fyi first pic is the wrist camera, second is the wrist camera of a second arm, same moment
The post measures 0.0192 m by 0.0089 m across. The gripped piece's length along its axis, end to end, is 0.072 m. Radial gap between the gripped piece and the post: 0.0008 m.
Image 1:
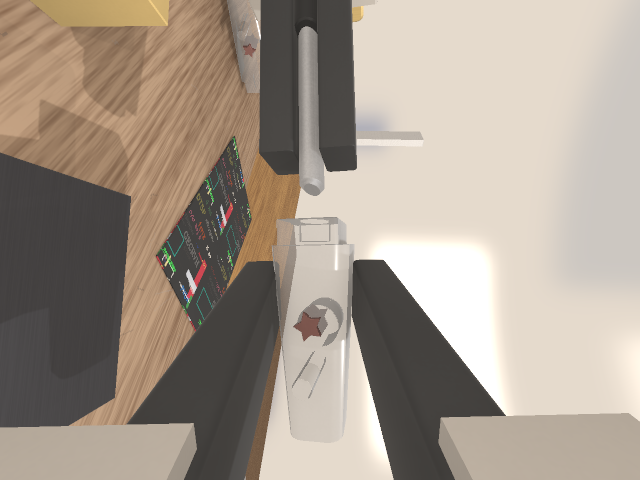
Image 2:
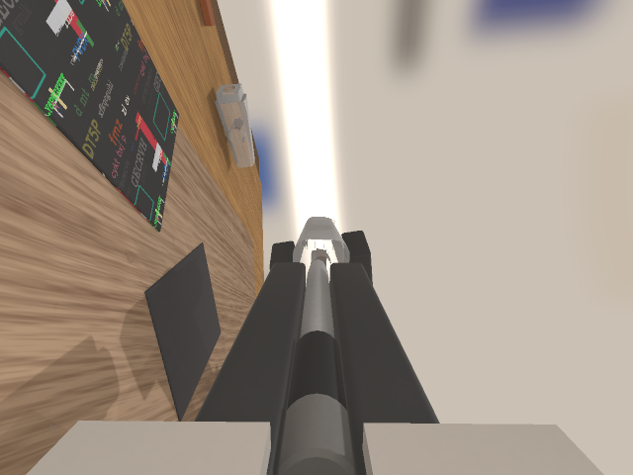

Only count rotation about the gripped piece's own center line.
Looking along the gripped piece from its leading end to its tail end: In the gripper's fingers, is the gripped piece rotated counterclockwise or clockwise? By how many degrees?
clockwise, 11 degrees
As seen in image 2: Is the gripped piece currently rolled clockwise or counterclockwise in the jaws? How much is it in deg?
clockwise, 11 degrees
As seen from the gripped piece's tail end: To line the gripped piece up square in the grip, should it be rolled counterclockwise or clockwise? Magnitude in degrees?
clockwise, 11 degrees
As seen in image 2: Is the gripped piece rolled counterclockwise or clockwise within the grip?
clockwise
